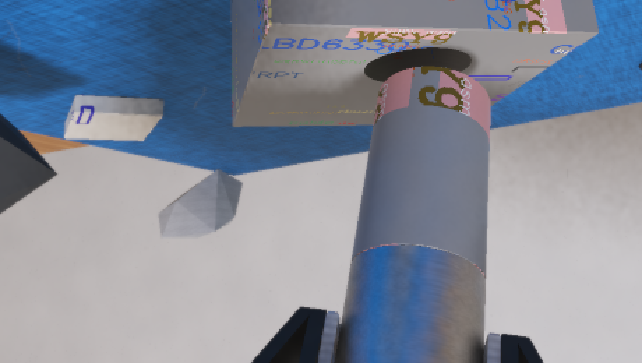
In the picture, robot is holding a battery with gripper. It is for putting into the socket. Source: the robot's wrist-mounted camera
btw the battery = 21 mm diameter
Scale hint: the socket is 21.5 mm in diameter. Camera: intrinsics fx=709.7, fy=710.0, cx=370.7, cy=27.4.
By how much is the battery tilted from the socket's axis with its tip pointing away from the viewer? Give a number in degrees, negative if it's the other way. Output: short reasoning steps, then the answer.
If it were straight, the battery would be seen about 75° from end-on
It's seen about 53° from end-on
Its back end leans 75 - 53 = 22° toward the viewer, so its tip points away from the viewer
Final answer: 22
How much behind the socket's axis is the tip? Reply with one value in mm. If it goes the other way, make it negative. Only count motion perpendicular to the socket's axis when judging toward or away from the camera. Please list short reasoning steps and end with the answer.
Tip at [434, 101], socket at [417, 66]
Gap along the axis ≈ 8.9 mm
Pushed straight in, it lands at [428, 56]
Its miss has a component of 9.0 px toward the viewer
Scale that way ≈ 1.63 px/mm
Offset = 9.0 / 1.63 = 5.5 mm
Final answer: -5.5
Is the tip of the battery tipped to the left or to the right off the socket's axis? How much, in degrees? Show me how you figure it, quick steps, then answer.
Tip at [434, 101]
30 mm back along its center line: [419, 251]
If it were straight, that would be at [453, 269]
The difference has a component of 31.2 px to the left
At about 6.06 px/mm, that's 31.2 / 6.06 = 5.1 mm
Its back end leans asin(5.1 / 30) = 10° that way, so its tip points to the right
Final answer: right, 10 deg
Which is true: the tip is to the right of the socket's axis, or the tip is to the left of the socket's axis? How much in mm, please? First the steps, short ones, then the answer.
Tip at [434, 101], socket at [417, 66]
Gap along the axis ≈ 8.9 mm
Pushed straight in, it lands at [428, 56]
Its miss has a component of 12.2 px to the right
Scale that way ≈ 5.12 px/mm
Offset = 12.2 / 5.12 = 2.4 mm
Final answer: right, 2.4 mm
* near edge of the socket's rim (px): [415, 48]
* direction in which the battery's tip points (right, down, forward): [0.14, -0.72, 0.68]
